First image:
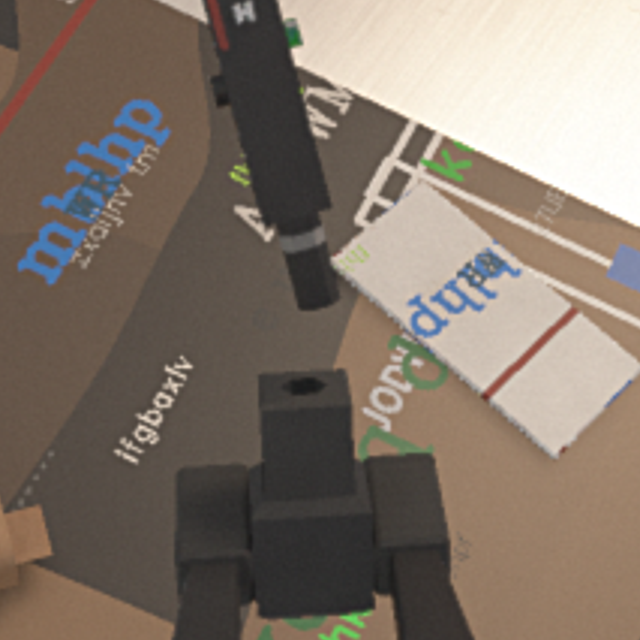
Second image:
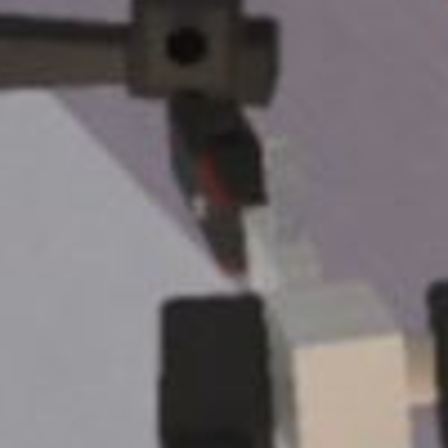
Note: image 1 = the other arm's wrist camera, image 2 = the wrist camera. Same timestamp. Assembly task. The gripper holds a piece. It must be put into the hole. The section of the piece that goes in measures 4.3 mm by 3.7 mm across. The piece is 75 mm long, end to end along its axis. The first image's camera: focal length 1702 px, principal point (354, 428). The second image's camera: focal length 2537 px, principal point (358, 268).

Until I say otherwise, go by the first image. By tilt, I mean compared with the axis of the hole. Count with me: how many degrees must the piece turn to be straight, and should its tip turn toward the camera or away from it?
8.4 degrees, away from the camera.
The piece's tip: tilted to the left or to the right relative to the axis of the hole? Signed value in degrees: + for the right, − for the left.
12.1
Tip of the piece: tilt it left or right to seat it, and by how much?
Left by 12.1°
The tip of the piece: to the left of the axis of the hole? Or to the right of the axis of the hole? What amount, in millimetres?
Right, 2.0 mm
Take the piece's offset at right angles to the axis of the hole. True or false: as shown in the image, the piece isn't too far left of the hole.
True
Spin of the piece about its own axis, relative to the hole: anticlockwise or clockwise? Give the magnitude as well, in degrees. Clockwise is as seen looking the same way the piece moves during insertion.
Anticlockwise, 3.8 degrees
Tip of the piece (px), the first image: (320, 304)
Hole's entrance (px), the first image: (303, 386)
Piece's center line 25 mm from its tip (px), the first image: (252, 49)
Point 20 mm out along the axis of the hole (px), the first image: (294, 192)
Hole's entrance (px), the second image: (187, 46)
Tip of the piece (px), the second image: (187, 106)
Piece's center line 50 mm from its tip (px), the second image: (285, 287)
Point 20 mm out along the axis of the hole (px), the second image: (187, 147)
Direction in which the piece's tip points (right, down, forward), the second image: [-0.21, -0.34, 0.92]
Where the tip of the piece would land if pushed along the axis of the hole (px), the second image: (187, 64)
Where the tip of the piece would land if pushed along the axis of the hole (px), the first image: (323, 385)
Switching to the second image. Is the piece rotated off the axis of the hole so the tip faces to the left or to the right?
Left
